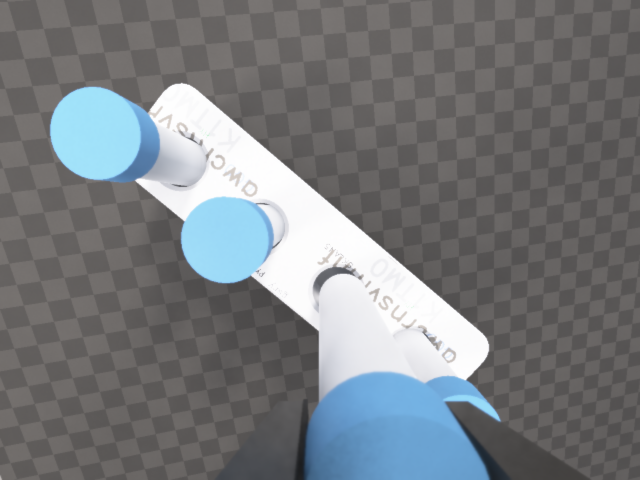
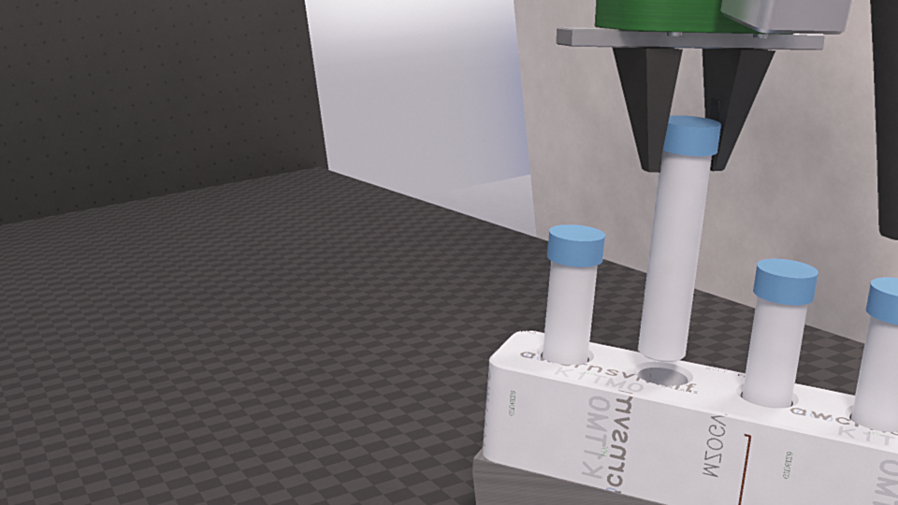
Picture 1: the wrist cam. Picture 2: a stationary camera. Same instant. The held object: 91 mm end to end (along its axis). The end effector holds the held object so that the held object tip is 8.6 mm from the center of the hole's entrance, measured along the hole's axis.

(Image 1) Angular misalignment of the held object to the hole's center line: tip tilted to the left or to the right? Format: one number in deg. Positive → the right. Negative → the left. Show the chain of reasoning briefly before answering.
Tip at (343, 297)
50 mm back along its center line: (357, 352)
If it were straight, that would be at (357, 352)
The difference has a component of 0.0 px to the left
At about 4.27 px/mm, that's 0.0 / 4.27 = 0.0 mm
Its rear end leans asin(0.0 / 50) = 0° that way
Final answer: 0

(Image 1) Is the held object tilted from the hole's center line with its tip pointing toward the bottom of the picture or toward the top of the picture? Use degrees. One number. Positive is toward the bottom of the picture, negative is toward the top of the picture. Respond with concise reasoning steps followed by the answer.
Tip at (343, 297)
50 mm back along its center line: (357, 352)
If it were straight, that would be at (357, 352)
The difference has a component of 0.0 px toward the bottom of the picture
At about 4.11 px/mm, that's 0.0 / 4.11 = 0.0 mm
Its rear end leans asin(0.0 / 50) = 0° that way
Final answer: 0

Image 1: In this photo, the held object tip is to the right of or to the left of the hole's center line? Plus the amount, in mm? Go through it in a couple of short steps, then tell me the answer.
Tip at (343, 297), hole at (336, 291)
Gap along the axis ≈ 8.6 mm
Pushed straight in, it lands at (341, 291)
Its miss has a component of 5.0 px to the right
Scale that way ≈ 2.49 px/mm
Offset = 5.0 / 2.49 = 2.0 mm
Final answer: 2.0 mm right
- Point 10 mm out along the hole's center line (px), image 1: (337, 298)
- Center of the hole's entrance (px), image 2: (663, 373)
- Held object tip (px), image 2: (661, 353)
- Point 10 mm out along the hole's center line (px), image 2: (666, 349)
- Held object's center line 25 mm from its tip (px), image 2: (668, 293)
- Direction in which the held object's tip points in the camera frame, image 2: [-0.06, 0.95, 0.31]
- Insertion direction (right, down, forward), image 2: [-0.06, 0.95, 0.31]
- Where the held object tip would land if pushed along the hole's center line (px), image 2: (658, 373)

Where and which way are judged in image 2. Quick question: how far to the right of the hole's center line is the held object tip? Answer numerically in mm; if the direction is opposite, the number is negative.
-1.7
